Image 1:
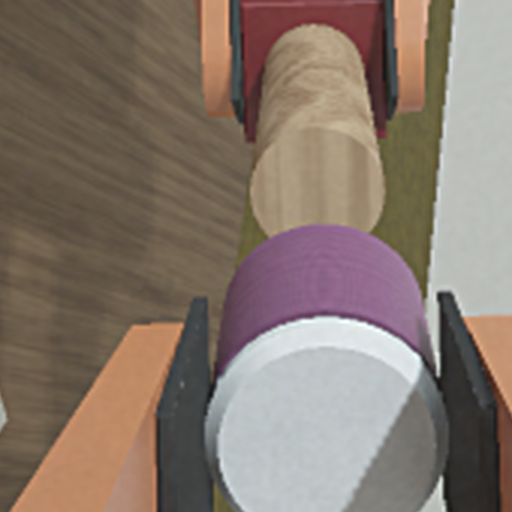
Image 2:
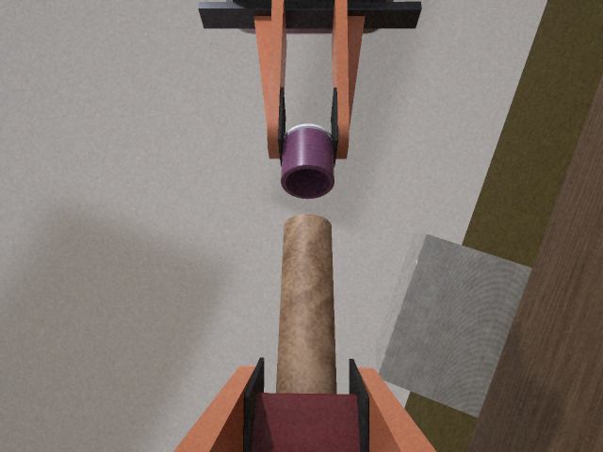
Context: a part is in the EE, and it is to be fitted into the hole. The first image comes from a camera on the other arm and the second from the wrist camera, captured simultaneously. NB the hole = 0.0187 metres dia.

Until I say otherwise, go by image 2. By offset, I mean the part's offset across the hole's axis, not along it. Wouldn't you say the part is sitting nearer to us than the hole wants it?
Yes
